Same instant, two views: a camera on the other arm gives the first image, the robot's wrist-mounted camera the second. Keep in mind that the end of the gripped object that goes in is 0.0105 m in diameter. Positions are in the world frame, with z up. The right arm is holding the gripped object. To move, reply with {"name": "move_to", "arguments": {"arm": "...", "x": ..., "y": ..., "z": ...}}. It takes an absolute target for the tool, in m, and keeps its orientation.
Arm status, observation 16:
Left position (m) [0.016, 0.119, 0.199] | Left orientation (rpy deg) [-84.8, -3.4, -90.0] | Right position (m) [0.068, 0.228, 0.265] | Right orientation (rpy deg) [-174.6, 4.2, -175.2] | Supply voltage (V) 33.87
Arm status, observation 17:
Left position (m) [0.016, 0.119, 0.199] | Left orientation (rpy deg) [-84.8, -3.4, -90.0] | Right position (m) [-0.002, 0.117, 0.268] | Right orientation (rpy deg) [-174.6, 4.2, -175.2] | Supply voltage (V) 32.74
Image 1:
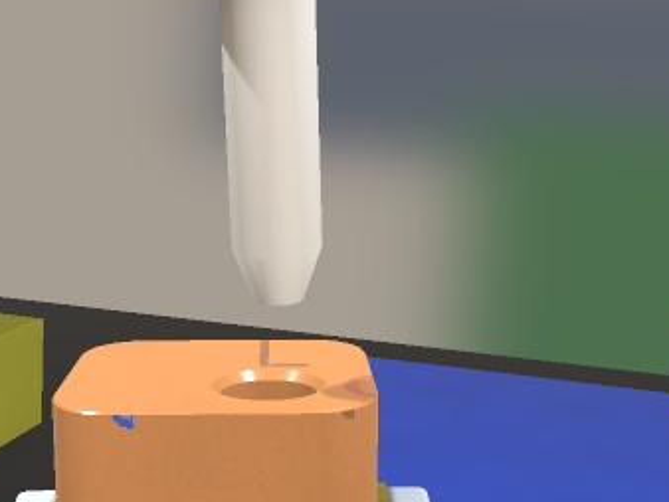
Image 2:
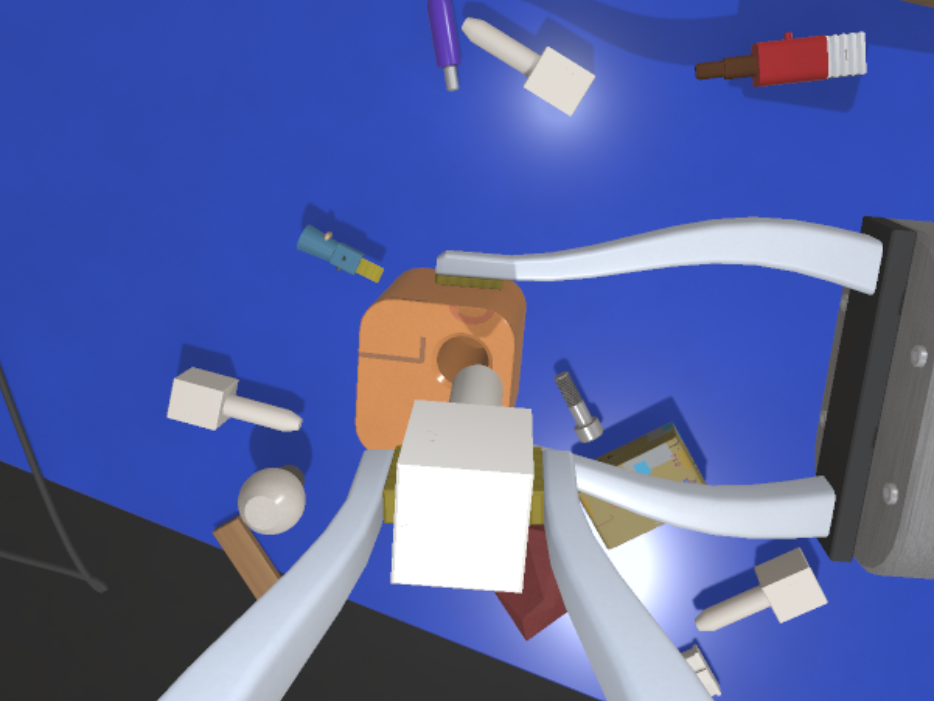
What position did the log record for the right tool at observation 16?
[0.068, 0.228, 0.265]
